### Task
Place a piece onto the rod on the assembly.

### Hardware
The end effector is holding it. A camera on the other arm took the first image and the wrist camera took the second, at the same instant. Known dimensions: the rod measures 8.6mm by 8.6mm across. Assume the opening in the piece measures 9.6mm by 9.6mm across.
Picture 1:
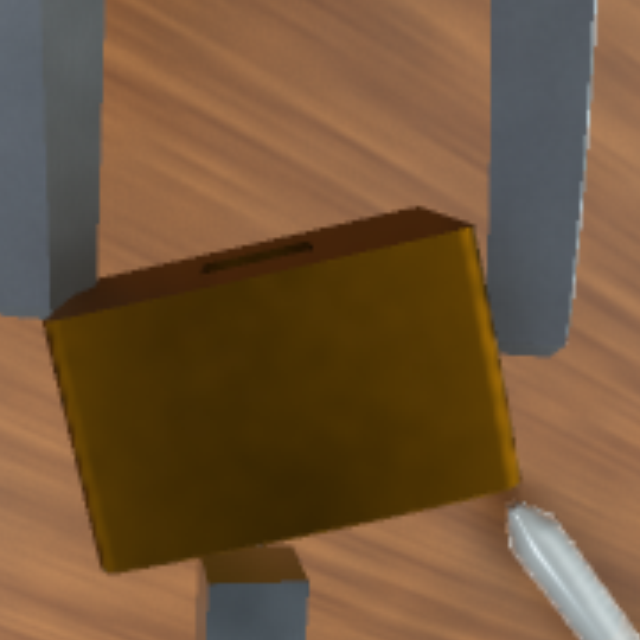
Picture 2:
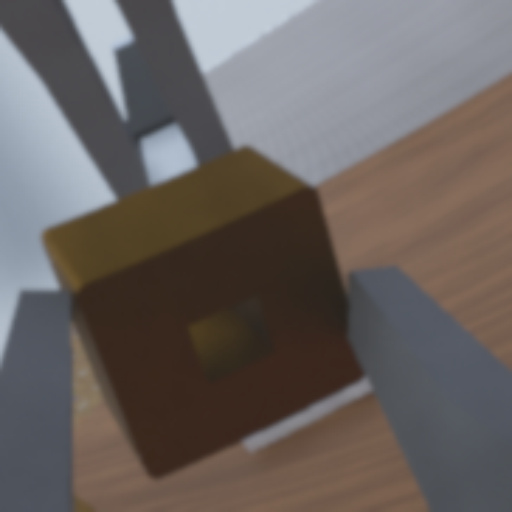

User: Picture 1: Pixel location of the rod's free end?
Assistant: x=251, y=564
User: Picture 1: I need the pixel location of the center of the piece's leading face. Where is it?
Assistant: x=304, y=481
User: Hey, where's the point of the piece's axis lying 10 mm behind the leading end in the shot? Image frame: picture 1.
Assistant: x=280, y=369
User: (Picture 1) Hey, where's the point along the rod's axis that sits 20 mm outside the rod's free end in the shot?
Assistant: x=259, y=340
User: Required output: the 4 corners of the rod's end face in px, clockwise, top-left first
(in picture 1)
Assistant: x=197, y=548, x=292, y=545, x=309, y=581, x=208, y=584
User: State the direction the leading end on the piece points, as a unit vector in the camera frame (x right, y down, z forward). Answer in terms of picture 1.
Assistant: [0.23, 0.97, 0.02]
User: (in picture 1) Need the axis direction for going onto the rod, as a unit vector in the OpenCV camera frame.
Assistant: [0.00, 0.99, 0.11]
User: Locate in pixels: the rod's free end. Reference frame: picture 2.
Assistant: x=200, y=247
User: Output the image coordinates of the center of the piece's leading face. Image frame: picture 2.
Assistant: x=179, y=281
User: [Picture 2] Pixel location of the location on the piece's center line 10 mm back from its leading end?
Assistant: x=204, y=309
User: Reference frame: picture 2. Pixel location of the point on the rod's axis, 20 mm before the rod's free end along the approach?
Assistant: x=218, y=306
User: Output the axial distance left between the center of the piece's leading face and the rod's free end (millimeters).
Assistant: 7.5 mm
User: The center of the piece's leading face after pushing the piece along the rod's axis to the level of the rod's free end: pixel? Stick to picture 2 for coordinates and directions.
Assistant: x=174, y=261
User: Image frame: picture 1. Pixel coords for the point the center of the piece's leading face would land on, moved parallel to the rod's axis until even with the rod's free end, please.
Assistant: x=300, y=562
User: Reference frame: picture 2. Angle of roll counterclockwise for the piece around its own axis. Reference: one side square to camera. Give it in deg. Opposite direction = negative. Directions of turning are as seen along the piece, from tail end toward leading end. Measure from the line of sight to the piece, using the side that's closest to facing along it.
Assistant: -19
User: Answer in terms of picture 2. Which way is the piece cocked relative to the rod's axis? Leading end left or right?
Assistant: Left
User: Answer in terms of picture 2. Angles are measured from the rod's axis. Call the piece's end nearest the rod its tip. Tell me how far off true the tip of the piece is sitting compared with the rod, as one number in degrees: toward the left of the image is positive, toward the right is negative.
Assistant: 14°
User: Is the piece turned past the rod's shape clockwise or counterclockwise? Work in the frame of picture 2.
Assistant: clockwise
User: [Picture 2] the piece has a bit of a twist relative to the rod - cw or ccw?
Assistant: cw
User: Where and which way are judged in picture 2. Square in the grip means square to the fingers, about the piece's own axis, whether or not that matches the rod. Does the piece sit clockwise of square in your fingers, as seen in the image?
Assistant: No
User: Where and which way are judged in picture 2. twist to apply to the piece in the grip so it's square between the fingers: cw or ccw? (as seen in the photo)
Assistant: cw
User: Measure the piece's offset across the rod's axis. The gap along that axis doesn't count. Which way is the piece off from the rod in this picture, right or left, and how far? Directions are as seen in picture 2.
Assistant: Left, 4.2 mm
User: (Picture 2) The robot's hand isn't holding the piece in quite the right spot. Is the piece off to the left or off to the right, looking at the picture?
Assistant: It's off to the left.
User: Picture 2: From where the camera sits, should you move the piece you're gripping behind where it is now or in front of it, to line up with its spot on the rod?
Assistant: In front
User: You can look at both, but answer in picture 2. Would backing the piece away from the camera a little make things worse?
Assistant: Yes
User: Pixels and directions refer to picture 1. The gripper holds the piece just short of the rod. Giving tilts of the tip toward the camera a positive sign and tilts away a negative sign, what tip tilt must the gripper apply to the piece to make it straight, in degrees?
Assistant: -3°
